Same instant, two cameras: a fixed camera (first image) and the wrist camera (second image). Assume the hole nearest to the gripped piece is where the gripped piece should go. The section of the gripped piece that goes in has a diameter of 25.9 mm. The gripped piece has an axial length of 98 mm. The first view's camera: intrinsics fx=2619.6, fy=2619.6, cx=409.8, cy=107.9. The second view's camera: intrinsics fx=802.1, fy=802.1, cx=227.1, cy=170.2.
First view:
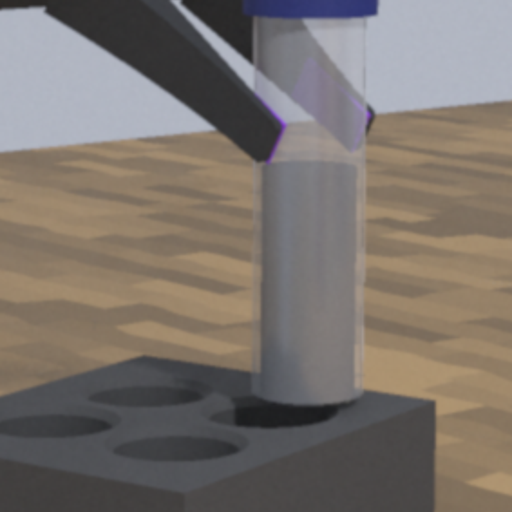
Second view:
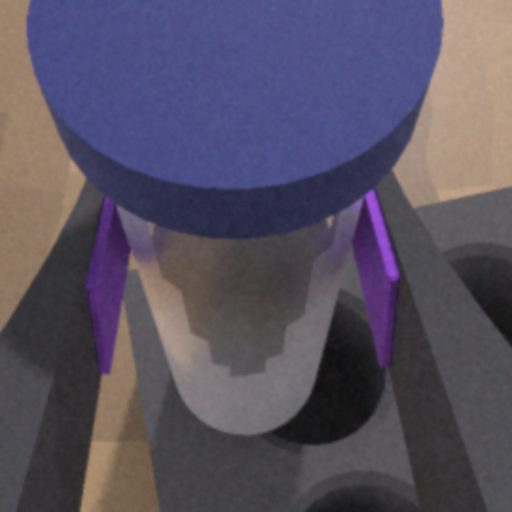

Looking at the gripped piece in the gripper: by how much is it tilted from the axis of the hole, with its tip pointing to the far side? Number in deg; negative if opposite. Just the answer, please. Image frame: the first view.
0

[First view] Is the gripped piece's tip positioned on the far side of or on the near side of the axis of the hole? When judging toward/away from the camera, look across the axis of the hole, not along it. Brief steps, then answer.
The first view: tip at (307, 395), hole at (269, 411)
The second view: tip at (244, 362), hole at (310, 364)
Let g be the gap along the axis, d the offset away from the first view's camera, and s the offset to the right in the first view
s ≈ 8.8 mm
In the first view it looks 3.7 mm out along the axis: 0.97 g + 0.24 d = 3.7
In the second view it looks -2.7 mm out along the axis: 0.27 g - 0.86 d + 0.44 s = -2.7
Solving: g = 1.8 mm, d = 8.2 mm
Answer: Far side
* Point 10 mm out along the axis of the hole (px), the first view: (269, 368)
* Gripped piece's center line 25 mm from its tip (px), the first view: (308, 290)
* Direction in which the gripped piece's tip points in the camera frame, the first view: [-0.01, 0.99, 0.12]
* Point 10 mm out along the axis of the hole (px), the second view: (314, 348)
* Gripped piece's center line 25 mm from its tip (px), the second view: (243, 317)
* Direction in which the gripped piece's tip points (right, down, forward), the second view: [0.03, 0.48, 0.88]
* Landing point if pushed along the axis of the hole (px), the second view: (244, 364)
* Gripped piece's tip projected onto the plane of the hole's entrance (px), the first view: (307, 403)
